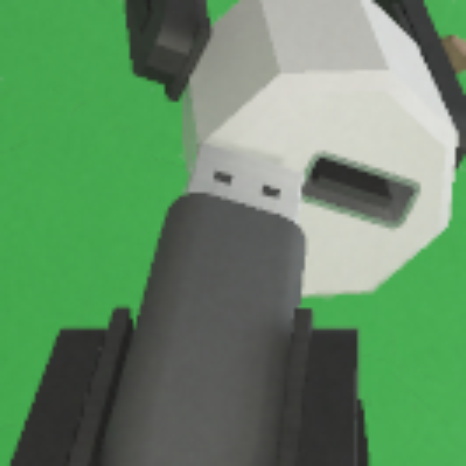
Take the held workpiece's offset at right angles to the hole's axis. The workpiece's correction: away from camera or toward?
Away from the camera.

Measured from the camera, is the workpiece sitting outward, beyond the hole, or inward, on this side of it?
Inward

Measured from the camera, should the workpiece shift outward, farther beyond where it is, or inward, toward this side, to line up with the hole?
Outward

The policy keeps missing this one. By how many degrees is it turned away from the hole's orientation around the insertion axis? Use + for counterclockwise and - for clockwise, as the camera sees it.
8°

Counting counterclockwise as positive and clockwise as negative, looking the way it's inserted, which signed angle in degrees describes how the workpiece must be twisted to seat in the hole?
-8°

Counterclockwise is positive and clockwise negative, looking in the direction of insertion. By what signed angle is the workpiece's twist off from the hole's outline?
+8°

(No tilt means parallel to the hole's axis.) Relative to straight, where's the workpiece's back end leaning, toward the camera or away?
It's leaning toward the camera.

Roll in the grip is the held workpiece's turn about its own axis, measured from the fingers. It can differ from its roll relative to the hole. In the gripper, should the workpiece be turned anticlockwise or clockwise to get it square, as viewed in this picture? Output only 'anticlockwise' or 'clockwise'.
anticlockwise

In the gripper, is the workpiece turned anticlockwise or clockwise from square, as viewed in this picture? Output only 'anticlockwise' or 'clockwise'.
clockwise

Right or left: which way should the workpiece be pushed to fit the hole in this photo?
It should be pushed to the right.

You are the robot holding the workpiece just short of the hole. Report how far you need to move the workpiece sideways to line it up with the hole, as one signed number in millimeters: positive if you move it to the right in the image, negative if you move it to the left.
+11.6 mm

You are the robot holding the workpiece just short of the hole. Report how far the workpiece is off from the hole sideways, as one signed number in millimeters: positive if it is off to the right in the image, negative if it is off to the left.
-11.6 mm

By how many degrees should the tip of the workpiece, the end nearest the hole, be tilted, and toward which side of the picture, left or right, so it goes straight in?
12° to the left
